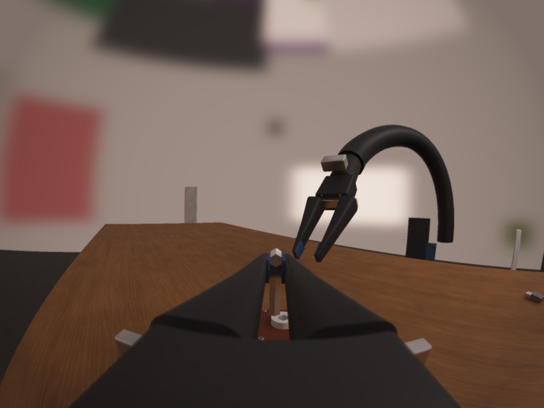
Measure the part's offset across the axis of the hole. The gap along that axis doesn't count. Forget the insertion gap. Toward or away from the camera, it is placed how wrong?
Too much toward the camera
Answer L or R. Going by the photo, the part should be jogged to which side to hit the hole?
R
